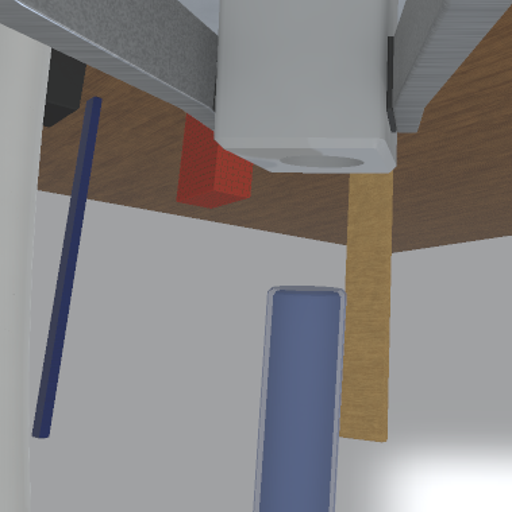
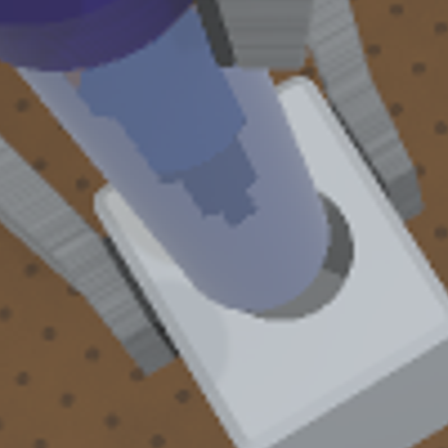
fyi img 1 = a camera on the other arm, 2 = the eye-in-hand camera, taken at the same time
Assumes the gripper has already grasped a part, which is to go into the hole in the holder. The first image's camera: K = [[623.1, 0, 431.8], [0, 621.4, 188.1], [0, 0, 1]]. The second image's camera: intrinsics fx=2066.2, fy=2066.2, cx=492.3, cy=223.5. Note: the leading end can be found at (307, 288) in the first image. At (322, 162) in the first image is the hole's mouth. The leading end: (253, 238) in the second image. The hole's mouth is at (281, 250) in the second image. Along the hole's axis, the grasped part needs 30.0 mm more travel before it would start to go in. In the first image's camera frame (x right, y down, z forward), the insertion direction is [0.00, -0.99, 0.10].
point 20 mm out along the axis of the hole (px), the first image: (320, 246)
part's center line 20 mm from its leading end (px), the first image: (302, 373)
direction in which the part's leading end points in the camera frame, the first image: [0.04, -1.00, 0.09]
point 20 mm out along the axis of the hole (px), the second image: (268, 214)
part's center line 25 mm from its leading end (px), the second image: (226, 191)
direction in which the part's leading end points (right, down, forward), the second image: [0.01, 0.21, 0.98]
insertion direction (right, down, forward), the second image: [-0.02, 0.25, 0.97]
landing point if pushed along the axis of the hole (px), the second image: (275, 290)
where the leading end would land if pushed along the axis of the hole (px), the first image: (310, 164)

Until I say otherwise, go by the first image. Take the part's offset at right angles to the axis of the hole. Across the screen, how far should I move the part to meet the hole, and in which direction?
3 mm to the right

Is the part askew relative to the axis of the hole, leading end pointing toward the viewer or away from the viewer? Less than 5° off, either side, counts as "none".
none

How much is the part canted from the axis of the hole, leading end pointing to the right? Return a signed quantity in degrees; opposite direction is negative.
+2

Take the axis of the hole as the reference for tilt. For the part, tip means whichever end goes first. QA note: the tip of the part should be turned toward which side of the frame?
Left

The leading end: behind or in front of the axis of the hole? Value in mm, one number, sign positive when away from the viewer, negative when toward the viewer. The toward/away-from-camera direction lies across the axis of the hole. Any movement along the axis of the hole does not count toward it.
+5

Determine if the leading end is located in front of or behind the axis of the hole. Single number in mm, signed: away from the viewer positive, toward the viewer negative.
+5

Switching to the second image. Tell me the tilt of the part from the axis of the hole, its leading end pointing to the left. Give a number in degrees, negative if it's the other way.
-1
